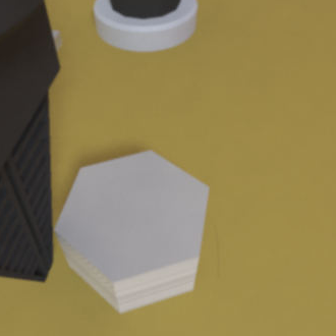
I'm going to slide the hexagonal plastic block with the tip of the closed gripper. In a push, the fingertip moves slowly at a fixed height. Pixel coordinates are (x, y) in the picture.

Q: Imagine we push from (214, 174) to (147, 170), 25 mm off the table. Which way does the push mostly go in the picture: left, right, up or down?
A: left

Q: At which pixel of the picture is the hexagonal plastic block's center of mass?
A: (136, 228)

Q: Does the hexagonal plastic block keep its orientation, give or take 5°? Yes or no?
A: No
